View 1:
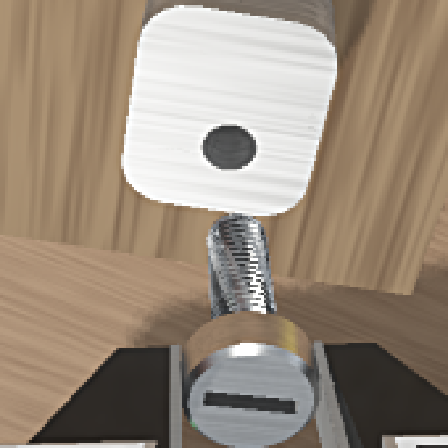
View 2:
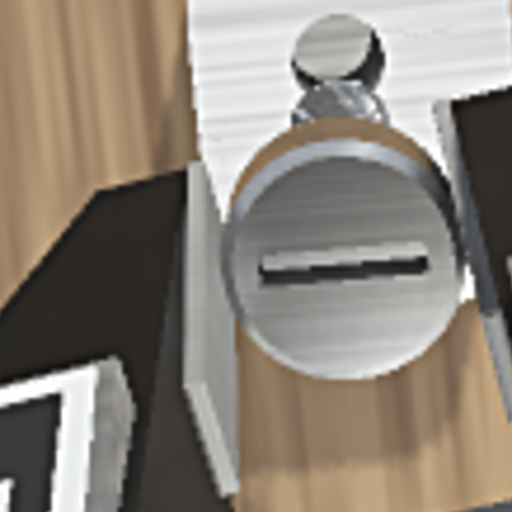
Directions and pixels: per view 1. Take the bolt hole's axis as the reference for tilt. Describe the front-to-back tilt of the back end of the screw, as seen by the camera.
Leaning toward the camera
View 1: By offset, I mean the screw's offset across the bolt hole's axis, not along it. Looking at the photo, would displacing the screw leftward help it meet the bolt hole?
Yes
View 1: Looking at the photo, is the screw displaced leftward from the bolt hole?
No
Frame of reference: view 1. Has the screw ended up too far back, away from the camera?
No
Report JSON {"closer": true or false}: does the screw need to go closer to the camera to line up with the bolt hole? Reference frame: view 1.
{"closer": false}
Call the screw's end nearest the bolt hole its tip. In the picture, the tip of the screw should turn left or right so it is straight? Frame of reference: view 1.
right
